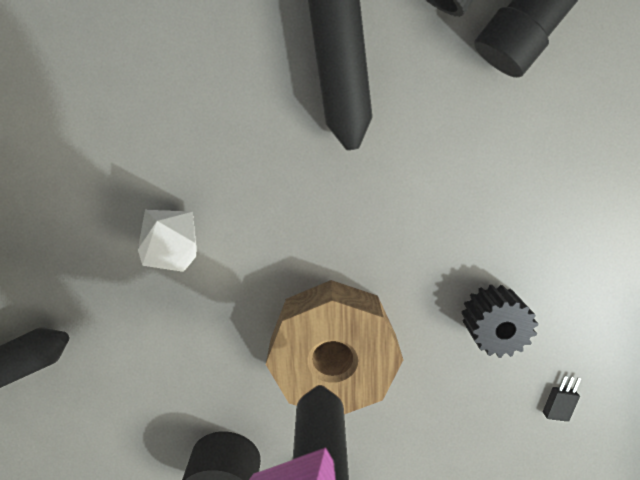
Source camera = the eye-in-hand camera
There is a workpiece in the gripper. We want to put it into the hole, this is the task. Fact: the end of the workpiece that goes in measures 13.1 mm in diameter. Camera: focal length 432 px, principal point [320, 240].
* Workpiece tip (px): [320, 390]
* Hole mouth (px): [332, 361]
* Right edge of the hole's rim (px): [353, 361]
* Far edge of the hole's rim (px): [333, 378]
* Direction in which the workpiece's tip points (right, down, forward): [0.00, -0.34, 0.94]
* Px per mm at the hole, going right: 3.1
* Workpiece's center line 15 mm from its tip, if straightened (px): [320, 428]
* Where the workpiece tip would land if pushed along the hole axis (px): [320, 362]
